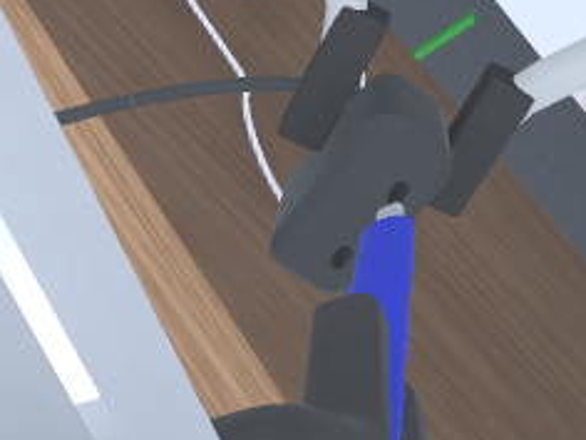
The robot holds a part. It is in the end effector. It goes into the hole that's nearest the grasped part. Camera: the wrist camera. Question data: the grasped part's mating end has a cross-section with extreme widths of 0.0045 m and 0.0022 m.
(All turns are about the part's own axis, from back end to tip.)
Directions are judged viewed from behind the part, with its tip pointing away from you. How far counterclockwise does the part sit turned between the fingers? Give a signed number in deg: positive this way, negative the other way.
8
